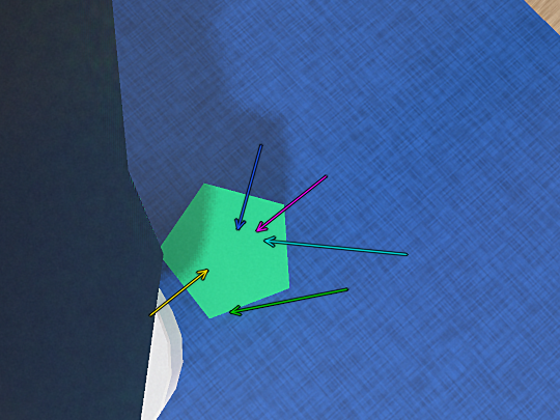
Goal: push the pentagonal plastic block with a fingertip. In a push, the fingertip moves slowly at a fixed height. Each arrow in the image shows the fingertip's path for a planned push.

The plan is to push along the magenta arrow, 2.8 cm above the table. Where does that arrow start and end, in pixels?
From (325, 176) to (257, 230)

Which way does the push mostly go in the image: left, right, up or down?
left

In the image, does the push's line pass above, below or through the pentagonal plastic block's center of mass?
Through it

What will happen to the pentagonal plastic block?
It slides along with almost no turn.
